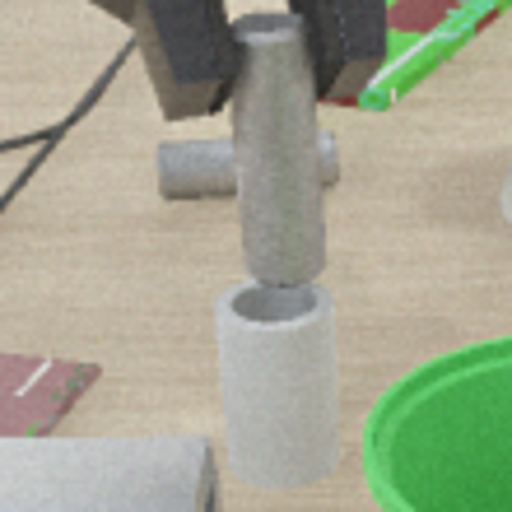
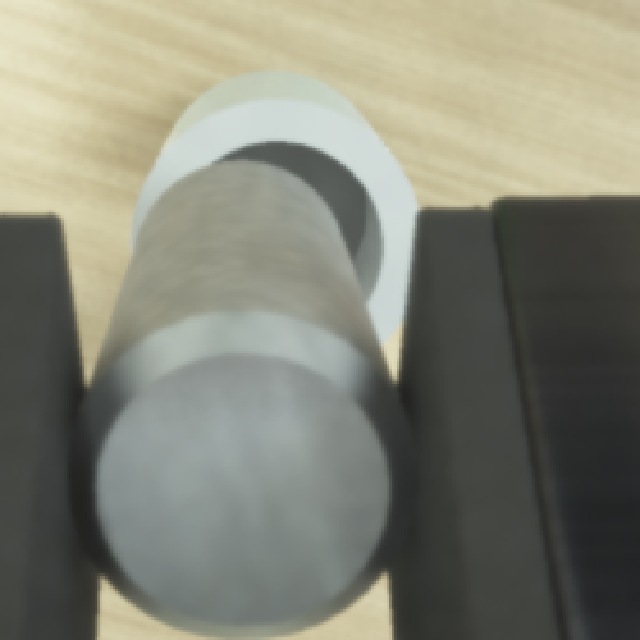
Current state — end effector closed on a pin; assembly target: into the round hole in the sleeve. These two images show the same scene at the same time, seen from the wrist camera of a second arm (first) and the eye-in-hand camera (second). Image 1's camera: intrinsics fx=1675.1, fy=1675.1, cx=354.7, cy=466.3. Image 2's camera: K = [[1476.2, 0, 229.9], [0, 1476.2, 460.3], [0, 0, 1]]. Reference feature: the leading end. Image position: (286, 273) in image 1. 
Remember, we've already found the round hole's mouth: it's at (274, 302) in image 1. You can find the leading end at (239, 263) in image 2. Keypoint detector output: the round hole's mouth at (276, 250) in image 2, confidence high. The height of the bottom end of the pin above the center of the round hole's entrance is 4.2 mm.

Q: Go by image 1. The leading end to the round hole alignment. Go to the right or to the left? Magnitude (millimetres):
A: left, 2.0 mm
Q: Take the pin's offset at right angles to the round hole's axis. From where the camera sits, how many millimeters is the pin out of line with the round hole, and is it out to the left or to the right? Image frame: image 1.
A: 2.0 mm, to the right
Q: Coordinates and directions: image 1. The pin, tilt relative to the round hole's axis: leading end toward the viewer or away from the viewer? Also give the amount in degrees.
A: toward, 1°
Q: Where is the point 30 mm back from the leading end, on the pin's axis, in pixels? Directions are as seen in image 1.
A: (269, 60)
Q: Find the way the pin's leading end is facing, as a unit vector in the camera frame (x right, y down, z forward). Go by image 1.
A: [0.05, 0.85, 0.52]
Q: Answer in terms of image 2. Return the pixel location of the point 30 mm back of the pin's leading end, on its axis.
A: (242, 442)
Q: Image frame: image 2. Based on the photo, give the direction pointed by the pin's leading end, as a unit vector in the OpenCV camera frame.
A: [0.00, -0.33, 0.94]
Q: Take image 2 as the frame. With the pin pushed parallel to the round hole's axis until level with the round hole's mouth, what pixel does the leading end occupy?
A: (240, 249)
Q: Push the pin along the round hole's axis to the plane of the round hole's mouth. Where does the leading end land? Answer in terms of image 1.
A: (288, 300)
